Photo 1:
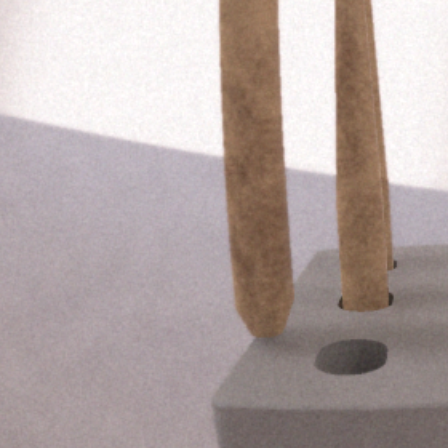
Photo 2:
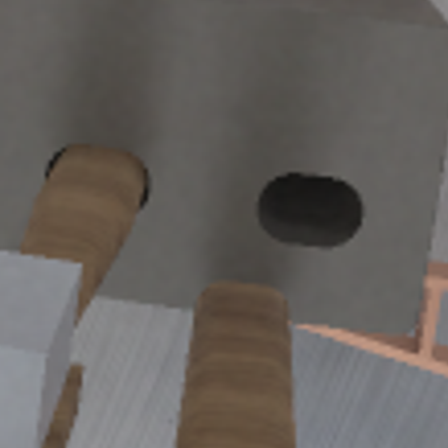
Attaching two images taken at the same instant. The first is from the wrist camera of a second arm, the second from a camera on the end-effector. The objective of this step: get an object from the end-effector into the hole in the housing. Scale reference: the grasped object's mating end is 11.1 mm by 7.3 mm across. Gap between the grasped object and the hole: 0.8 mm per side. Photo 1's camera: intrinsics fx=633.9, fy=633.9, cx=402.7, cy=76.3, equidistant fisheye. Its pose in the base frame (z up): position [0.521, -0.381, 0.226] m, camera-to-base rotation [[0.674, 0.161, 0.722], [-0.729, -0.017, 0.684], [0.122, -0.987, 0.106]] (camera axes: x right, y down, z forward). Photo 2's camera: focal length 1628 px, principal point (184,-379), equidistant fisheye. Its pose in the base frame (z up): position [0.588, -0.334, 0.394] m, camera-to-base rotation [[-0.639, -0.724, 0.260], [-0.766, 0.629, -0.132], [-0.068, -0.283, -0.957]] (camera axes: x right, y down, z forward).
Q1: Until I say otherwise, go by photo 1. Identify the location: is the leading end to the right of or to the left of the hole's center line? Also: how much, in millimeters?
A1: 11 mm left

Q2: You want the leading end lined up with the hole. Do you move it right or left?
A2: right

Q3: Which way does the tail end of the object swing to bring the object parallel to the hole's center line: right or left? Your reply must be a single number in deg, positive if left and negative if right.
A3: 0

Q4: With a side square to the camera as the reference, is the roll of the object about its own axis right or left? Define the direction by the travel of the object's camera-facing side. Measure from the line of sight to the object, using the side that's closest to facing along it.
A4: left

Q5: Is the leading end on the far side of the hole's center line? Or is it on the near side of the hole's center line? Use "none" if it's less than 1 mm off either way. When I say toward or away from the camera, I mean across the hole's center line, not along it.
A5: far side

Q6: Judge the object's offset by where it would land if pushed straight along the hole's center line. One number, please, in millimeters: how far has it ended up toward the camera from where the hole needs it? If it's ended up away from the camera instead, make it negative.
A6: -8 mm
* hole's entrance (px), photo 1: (351,356)
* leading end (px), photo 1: (268,329)
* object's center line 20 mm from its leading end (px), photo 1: (256,186)
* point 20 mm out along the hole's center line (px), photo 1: (341,200)
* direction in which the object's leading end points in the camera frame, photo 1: [0.05, 1.00, -0.07]
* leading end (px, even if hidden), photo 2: (242,302)
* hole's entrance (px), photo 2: (310,210)
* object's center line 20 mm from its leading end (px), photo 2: (240,357)
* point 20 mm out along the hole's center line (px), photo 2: (315,257)
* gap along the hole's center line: 1 mm
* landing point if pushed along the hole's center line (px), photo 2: (243,298)
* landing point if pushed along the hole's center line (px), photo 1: (269,339)

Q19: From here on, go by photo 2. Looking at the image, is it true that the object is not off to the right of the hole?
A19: Yes

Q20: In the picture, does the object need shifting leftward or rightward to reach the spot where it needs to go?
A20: It needs shifting rightward.
